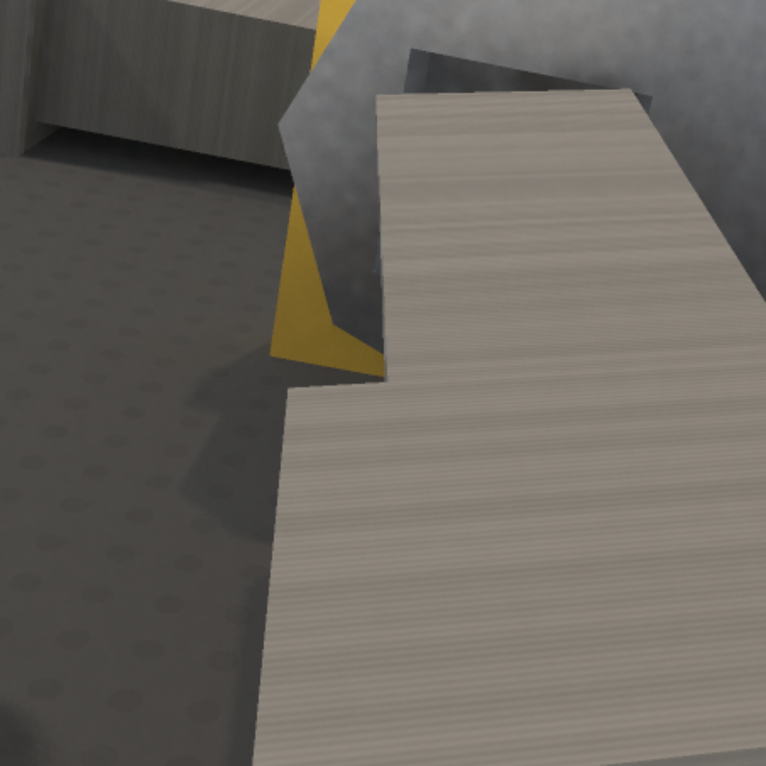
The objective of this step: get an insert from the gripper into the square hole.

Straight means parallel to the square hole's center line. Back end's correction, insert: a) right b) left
b

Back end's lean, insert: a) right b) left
a

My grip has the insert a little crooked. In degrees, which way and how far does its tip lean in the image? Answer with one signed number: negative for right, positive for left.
11°

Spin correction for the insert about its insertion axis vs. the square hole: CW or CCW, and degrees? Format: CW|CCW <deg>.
CW 10

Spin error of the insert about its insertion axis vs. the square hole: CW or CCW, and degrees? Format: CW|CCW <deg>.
CCW 10

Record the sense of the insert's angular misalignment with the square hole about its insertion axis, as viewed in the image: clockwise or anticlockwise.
anticlockwise
